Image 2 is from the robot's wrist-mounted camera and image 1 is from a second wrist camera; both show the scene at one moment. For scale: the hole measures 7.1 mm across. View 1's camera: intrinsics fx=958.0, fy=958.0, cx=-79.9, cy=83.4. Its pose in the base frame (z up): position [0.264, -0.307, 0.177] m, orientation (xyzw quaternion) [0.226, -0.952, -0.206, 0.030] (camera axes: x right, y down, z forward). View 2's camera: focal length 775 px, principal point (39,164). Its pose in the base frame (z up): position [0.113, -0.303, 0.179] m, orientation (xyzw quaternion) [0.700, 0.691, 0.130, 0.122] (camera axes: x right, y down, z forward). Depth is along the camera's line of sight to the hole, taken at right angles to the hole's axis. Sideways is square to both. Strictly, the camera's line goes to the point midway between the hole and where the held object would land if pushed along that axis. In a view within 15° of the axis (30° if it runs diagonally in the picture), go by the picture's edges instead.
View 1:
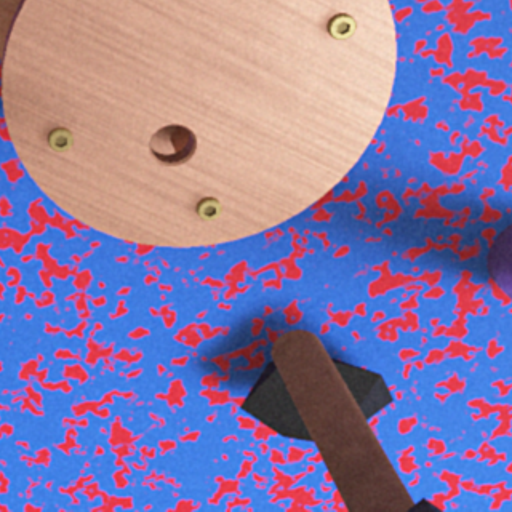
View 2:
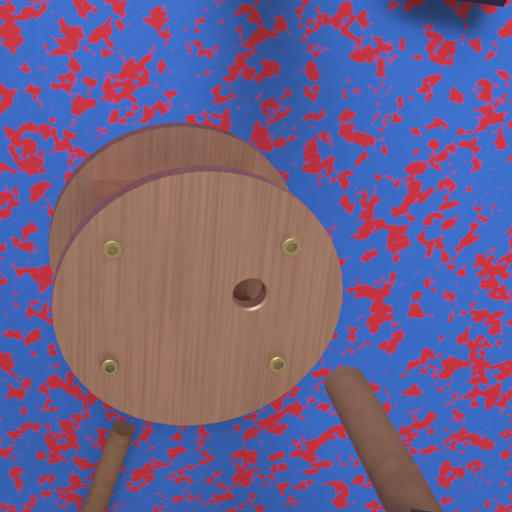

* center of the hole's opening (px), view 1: (172,145)
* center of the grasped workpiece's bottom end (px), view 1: (296,350)
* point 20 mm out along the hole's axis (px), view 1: (200,208)
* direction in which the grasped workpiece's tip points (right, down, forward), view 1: [0.03, -0.36, 0.93]
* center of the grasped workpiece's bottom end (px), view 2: (344,383)
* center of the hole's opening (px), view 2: (250,294)
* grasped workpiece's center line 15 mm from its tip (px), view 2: (380,450)
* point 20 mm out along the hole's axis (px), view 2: (278,347)
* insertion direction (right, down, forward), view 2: [-0.01, -0.35, 0.94]
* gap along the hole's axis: 43.9 mm
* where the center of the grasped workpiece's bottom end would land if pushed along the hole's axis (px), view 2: (265,255)
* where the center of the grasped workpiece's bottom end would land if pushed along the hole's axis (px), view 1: (212,179)

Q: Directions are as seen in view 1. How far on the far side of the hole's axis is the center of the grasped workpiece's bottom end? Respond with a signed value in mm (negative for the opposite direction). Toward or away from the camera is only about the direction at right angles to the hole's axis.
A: +9.1

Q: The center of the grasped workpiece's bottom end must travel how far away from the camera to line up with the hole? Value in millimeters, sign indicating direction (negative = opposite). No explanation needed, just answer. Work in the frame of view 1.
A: -9.1

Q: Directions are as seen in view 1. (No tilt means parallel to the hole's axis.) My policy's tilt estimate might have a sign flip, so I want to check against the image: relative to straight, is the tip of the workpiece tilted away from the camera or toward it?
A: The tip is tilted away from the camera.

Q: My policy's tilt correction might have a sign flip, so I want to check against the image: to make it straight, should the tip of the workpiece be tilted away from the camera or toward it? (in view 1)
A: The tip should be tilted toward the camera.

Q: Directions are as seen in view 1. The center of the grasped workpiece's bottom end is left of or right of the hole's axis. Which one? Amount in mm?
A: 3.6 mm right
